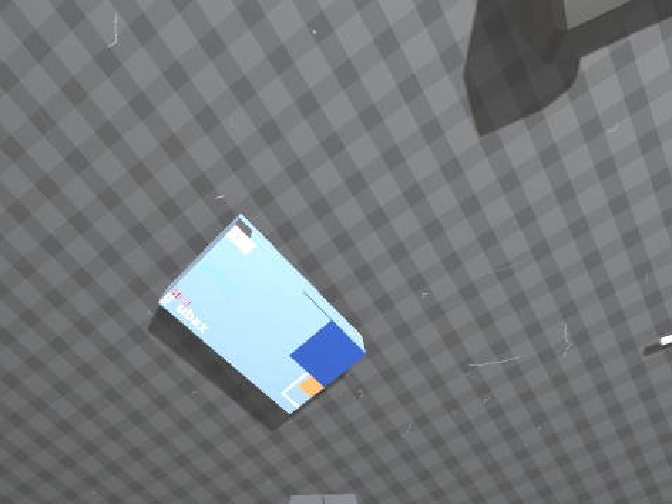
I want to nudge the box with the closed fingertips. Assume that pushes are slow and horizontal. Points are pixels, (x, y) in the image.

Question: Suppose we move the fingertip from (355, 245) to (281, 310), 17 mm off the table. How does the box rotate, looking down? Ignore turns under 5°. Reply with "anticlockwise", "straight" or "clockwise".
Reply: straight
